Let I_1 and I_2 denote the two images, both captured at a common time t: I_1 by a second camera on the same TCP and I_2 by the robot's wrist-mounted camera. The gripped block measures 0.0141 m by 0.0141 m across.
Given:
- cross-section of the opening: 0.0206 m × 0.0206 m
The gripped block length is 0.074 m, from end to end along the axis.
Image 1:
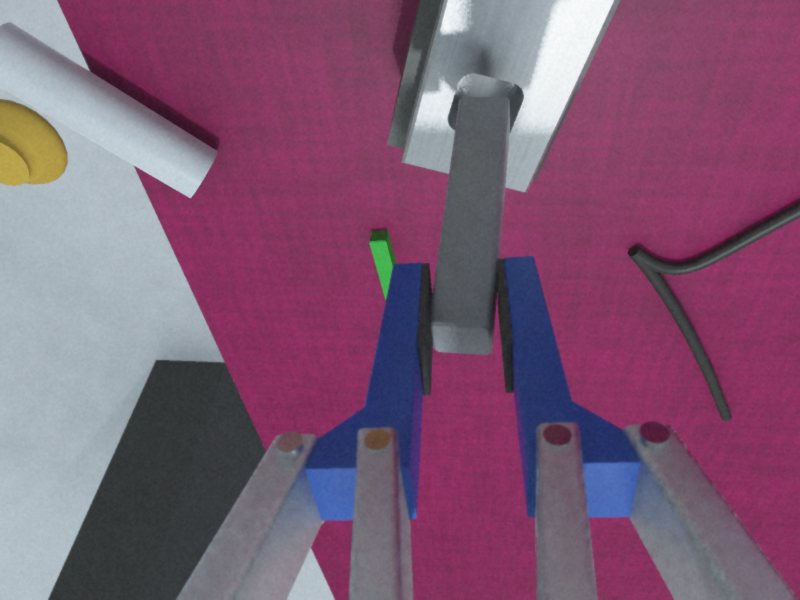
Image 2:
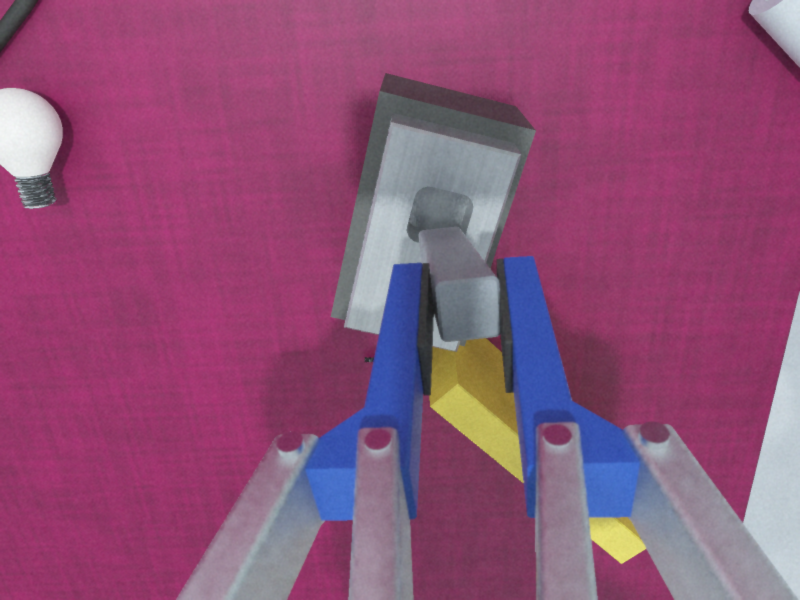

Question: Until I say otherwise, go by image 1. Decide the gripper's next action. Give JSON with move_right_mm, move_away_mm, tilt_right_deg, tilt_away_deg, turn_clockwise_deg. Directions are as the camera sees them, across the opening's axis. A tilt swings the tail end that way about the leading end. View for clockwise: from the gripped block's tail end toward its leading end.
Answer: {"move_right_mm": -0.1, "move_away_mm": 5.9, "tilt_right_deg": 3, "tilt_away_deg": -11, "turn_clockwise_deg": 20}
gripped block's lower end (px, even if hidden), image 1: (485, 114)
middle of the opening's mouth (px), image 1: (484, 108)
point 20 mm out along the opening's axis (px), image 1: (483, 146)
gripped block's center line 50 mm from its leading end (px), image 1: (469, 256)
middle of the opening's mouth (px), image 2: (439, 218)
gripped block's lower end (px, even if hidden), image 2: (441, 249)
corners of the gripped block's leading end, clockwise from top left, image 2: (420, 232), (458, 227), (461, 265), (423, 269)
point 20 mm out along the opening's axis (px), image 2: (441, 239)
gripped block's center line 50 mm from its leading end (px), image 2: (457, 284)
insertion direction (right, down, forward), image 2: [0.02, -0.44, 0.90]
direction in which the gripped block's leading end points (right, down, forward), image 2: [-0.02, -0.26, 0.97]
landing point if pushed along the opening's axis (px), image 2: (439, 234)
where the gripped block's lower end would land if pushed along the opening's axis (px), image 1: (485, 90)
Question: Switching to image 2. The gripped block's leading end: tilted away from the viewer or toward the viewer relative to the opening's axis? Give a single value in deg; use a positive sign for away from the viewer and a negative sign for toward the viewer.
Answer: +11
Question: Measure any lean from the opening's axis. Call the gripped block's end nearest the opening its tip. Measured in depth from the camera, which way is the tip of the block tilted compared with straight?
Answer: Away from the camera
